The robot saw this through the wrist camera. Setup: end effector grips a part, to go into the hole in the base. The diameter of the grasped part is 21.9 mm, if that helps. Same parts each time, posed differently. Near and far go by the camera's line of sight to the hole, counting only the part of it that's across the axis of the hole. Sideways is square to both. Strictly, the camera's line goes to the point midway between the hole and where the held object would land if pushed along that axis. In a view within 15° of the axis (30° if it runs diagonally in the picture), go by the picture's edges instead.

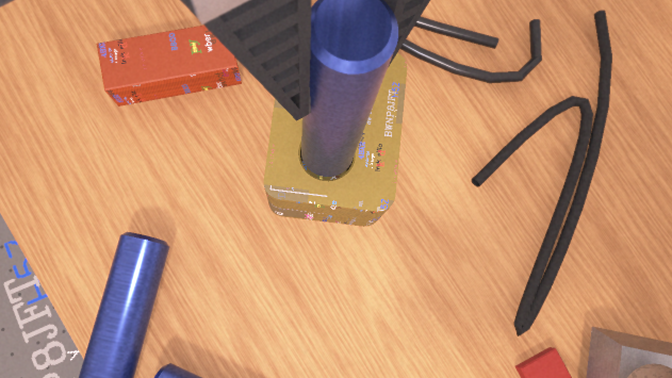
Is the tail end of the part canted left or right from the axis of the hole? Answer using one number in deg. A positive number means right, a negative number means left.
0
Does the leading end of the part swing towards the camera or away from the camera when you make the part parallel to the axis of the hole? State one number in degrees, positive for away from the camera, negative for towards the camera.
0
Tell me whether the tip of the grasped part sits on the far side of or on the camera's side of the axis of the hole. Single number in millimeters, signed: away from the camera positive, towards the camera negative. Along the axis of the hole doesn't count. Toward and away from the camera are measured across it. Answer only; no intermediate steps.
0.0
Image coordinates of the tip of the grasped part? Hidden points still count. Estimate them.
(327, 152)

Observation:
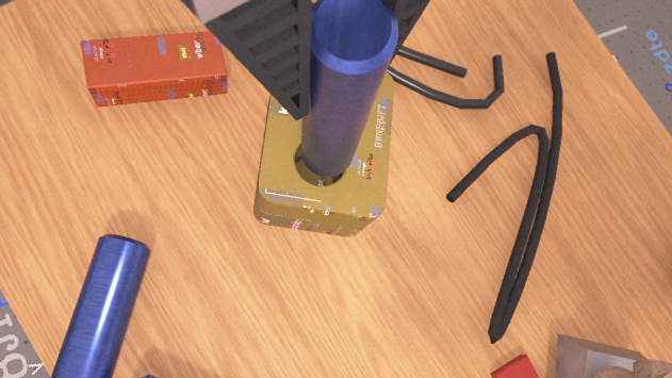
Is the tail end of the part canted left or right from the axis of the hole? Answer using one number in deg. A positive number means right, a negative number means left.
-5
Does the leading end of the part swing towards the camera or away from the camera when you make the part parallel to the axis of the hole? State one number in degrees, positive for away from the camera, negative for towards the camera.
-8
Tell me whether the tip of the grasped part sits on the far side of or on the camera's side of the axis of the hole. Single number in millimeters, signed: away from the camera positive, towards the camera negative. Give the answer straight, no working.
1.7
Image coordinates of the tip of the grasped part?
(327, 152)

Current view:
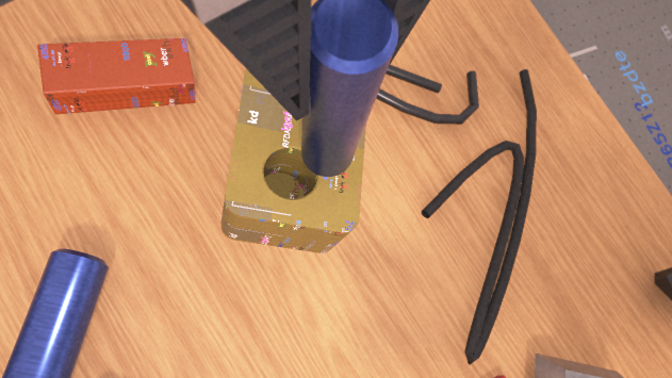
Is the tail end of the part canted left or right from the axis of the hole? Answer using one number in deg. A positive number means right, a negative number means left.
-7
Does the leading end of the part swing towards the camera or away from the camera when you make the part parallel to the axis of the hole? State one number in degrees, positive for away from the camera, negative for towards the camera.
-11
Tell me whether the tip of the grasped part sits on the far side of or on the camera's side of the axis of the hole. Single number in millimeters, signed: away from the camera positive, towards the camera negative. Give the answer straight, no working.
14.7
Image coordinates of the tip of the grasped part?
(327, 152)

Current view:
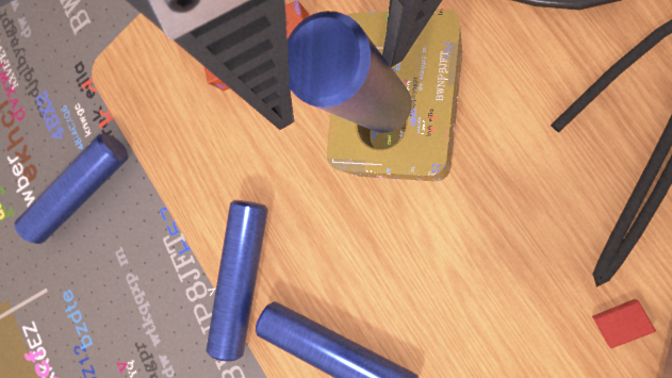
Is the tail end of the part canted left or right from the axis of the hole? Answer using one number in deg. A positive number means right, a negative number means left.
1
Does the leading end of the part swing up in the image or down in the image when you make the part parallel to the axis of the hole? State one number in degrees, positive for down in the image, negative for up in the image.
5
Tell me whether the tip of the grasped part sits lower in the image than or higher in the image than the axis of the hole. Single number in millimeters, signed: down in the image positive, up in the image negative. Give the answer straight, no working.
-3.7
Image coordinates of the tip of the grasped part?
(385, 106)

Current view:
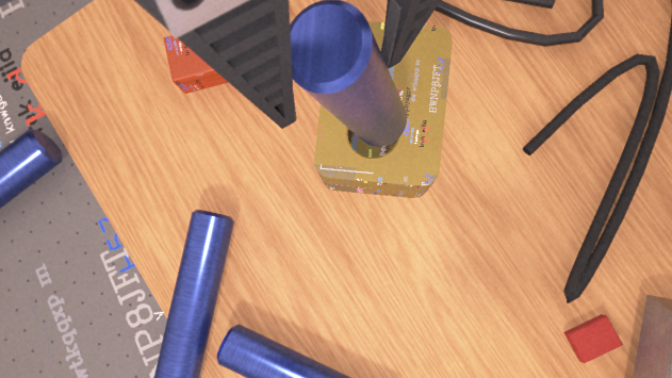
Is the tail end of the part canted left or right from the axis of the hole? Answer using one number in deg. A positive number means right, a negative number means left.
-9
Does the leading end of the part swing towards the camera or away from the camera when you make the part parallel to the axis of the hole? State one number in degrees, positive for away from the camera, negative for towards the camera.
-6
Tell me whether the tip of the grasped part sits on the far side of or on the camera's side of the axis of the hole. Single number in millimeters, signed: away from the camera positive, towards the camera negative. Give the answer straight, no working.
1.3
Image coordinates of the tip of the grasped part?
(380, 121)

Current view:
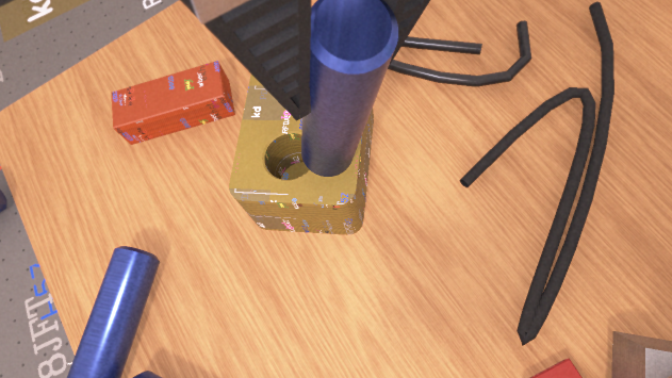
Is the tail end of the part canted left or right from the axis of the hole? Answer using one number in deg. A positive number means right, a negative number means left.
8
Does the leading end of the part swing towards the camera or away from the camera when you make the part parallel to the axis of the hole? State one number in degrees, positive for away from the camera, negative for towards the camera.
-14
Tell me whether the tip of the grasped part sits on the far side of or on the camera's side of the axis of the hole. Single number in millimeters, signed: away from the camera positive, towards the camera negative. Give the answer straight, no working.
-7.8
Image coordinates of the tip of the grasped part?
(327, 152)

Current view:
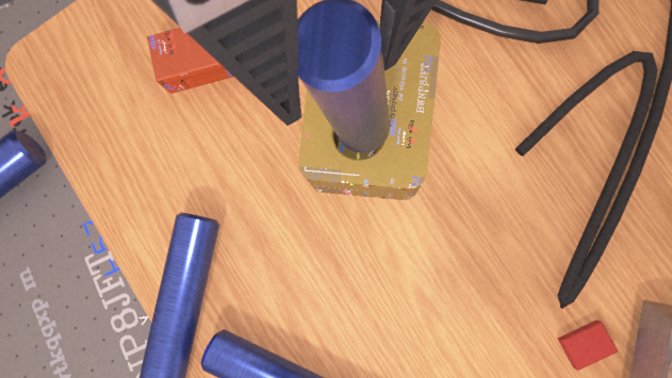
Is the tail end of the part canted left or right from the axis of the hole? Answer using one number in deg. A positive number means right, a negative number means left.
-4
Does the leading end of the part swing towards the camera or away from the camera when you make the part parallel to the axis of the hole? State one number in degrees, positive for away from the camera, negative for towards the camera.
-3
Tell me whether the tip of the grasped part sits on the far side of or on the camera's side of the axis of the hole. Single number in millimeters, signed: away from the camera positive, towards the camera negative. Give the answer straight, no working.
0.5
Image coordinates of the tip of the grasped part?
(363, 127)

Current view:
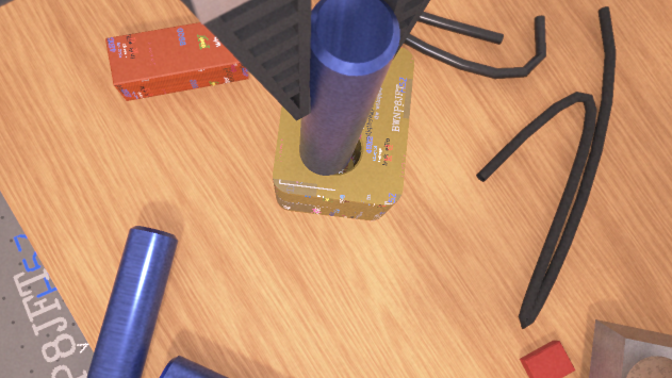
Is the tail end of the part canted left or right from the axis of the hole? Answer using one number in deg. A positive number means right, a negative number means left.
1
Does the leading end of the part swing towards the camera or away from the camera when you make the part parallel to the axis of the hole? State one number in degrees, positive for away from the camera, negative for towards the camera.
0
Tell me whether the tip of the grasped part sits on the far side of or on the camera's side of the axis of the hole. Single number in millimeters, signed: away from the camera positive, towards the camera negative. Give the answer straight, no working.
-3.3
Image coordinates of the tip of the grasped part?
(325, 151)
